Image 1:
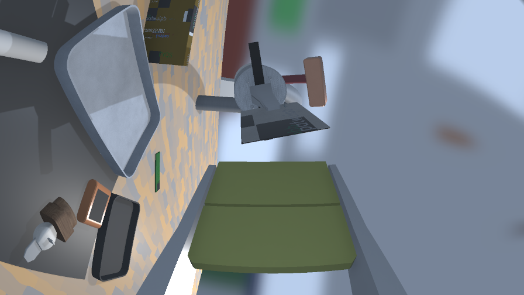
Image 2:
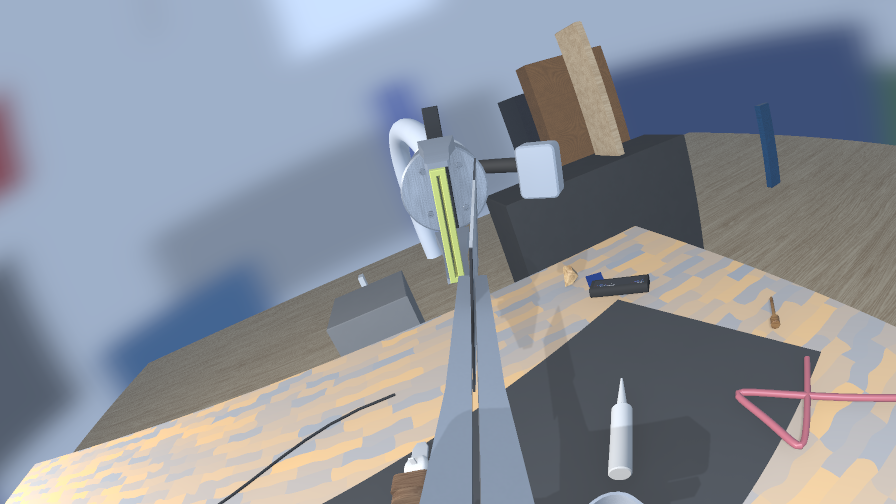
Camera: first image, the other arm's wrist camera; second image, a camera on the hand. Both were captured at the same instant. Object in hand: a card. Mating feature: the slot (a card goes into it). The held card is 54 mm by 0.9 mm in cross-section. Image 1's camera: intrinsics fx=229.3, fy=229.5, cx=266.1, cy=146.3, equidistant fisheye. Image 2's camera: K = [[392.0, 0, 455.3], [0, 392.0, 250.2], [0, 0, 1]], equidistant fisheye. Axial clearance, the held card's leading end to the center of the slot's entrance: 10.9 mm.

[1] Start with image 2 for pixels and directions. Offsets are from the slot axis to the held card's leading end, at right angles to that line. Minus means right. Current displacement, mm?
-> -15.4 mm

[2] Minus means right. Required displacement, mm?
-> 15.4 mm
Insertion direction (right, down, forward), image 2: [-0.05, -0.34, 0.94]
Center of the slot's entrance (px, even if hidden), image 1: (272, 167)

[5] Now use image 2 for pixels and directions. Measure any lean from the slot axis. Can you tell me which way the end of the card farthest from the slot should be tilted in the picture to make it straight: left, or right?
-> Right

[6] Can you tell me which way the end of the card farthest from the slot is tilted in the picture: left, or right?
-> Left

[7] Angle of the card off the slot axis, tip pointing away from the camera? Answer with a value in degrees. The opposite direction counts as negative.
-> -7.3

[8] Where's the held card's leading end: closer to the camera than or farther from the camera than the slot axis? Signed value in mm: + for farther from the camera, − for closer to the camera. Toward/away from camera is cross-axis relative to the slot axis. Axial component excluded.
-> -7.8

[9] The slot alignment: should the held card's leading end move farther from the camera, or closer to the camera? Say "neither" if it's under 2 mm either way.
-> Farther
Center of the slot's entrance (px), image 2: (448, 228)
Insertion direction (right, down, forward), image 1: [-0.02, 0.48, -0.88]
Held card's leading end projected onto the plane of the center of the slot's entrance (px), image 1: (288, 144)
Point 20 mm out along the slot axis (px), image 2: (449, 241)
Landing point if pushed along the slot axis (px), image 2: (474, 207)
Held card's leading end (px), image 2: (476, 212)
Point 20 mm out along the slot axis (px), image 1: (272, 150)
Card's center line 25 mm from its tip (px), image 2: (475, 235)
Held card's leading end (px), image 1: (287, 135)

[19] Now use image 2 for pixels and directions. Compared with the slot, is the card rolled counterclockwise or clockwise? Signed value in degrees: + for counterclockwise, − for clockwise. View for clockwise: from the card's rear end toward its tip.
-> -7.4

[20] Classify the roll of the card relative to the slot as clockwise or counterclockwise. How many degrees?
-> 7.4 deg clockwise
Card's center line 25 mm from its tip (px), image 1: (279, 124)
